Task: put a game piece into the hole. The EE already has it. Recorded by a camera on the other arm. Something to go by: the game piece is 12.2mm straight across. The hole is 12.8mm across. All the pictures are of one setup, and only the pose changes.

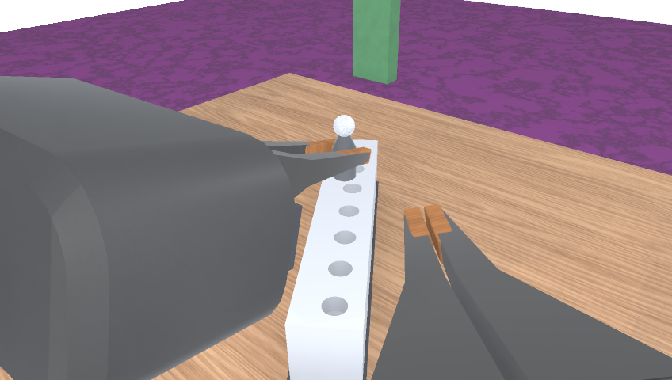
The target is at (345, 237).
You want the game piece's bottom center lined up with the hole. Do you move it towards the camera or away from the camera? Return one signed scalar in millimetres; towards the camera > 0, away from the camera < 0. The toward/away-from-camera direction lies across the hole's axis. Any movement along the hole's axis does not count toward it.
0

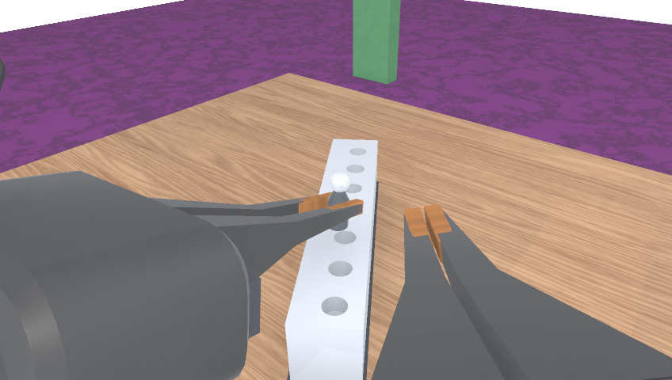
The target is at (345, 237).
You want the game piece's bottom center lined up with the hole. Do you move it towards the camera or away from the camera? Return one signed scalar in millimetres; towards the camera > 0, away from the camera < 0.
+1

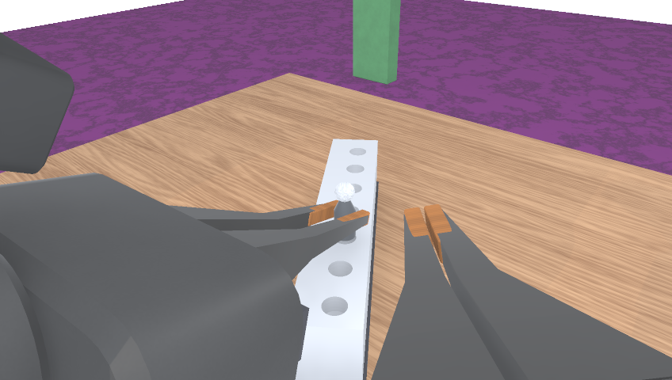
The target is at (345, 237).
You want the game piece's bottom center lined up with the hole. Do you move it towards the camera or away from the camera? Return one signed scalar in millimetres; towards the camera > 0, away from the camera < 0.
0

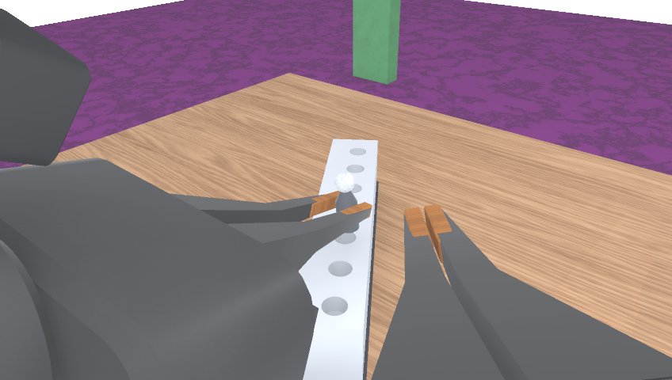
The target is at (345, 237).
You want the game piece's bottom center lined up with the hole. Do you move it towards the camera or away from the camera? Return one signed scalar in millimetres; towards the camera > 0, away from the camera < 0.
0

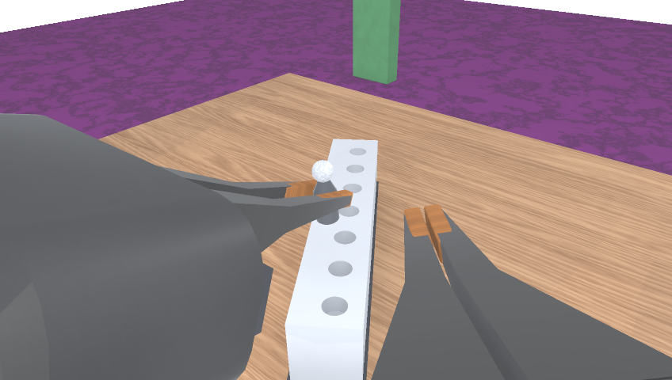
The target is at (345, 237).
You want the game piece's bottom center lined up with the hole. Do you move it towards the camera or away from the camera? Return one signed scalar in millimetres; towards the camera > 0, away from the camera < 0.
-14

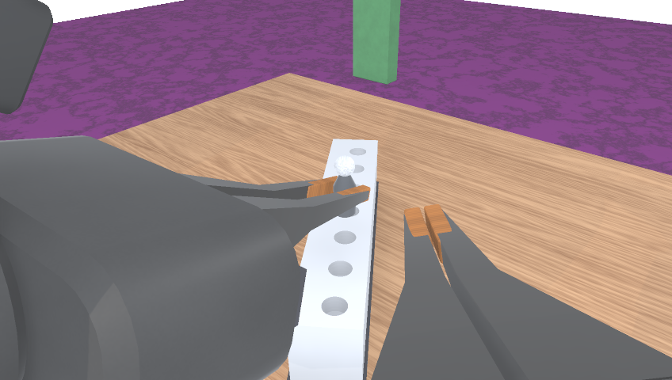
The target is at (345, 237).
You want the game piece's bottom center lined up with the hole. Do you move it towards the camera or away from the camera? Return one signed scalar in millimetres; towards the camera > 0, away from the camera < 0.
0

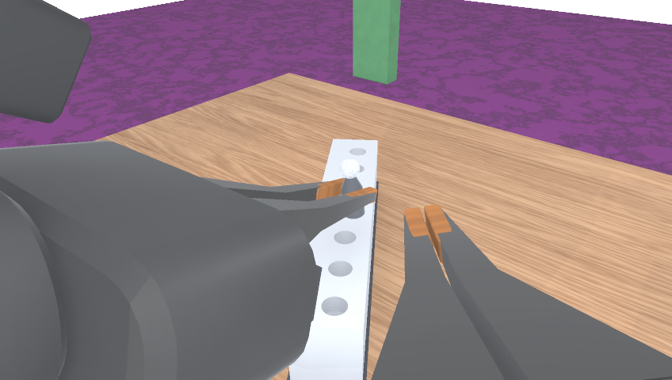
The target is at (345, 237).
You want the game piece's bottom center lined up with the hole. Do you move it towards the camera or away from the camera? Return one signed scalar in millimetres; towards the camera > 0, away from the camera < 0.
+6

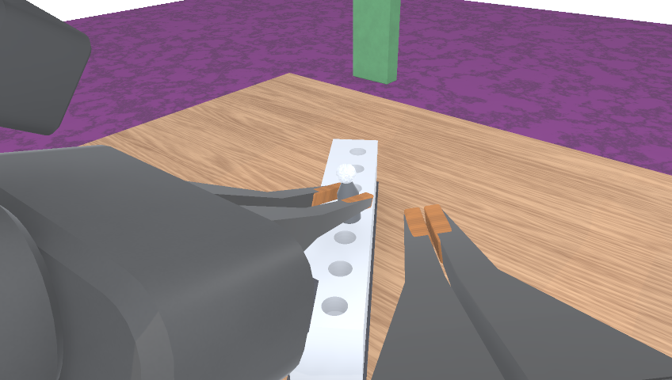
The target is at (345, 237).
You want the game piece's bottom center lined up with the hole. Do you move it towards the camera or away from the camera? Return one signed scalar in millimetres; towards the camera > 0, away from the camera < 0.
+5
